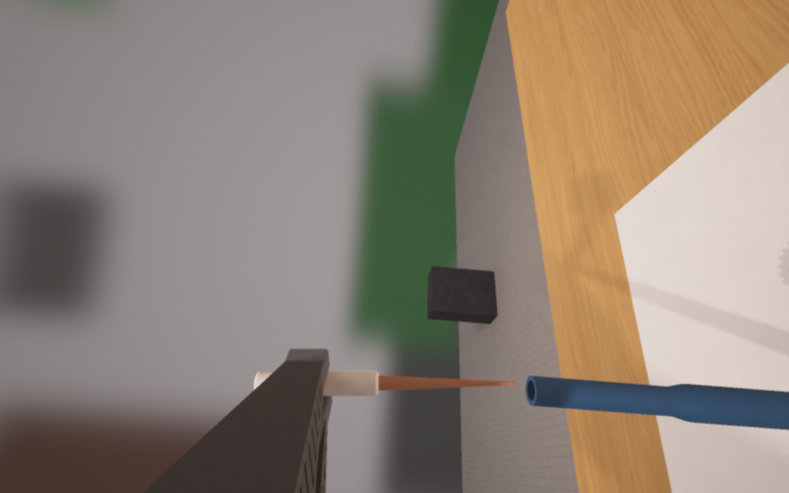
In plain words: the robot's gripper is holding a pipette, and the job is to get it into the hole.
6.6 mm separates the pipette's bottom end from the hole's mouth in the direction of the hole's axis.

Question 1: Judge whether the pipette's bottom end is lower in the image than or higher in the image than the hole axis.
Higher
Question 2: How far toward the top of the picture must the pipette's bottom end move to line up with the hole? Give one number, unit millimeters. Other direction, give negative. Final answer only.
-2
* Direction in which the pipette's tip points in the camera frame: [1.00, 0.00, 0.00]
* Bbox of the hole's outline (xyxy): [527, 380, 534, 400]
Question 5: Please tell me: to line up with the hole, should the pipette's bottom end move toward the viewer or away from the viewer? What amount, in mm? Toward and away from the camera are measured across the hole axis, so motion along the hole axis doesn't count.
Away, 4 mm
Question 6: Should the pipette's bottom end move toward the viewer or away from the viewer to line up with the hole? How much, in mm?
Away, 4 mm
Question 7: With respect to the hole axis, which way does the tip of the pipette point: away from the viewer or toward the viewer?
Toward
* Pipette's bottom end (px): [517, 383]
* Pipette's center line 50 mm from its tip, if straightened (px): [381, 372]
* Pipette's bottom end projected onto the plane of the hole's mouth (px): [534, 384]
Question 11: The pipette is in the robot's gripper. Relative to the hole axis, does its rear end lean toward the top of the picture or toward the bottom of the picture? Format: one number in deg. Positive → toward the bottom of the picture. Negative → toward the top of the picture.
4.1
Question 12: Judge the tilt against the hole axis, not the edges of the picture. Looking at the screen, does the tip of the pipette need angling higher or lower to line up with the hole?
Lower
